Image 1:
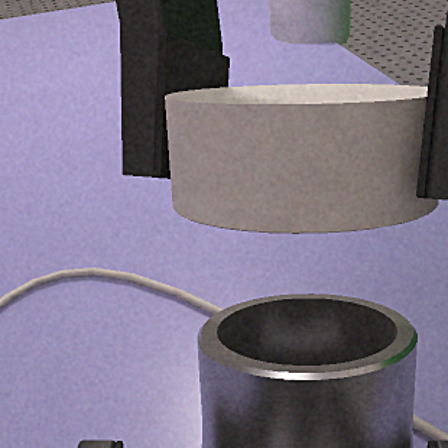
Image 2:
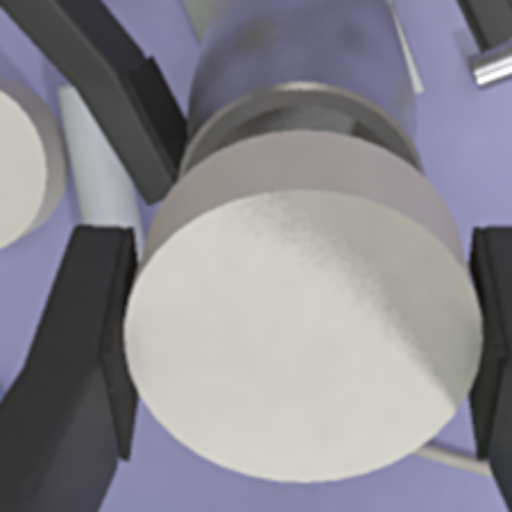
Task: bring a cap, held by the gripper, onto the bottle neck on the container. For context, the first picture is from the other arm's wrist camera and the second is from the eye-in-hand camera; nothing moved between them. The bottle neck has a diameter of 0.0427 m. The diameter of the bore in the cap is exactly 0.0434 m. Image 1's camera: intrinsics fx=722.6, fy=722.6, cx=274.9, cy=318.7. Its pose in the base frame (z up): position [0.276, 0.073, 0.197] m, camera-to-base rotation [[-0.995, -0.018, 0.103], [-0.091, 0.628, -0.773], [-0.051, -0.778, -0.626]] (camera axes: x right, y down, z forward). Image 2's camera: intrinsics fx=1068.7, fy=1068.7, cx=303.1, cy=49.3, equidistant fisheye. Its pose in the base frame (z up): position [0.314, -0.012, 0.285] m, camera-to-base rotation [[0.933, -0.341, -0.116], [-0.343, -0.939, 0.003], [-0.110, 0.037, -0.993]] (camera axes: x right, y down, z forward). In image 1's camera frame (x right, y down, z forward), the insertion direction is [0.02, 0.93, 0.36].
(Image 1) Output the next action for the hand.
It's lined up and straight, so slide it straight on.
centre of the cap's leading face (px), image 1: (304, 201)
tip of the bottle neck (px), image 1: (306, 328)
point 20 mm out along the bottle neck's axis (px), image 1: (306, 227)
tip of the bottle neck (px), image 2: (302, 201)
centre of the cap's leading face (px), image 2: (303, 277)
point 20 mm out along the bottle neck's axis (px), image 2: (301, 260)
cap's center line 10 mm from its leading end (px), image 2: (303, 313)
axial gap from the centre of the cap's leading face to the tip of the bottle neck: 24.9 mm
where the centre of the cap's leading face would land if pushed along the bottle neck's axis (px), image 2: (303, 201)
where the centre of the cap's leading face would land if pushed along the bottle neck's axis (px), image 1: (305, 327)
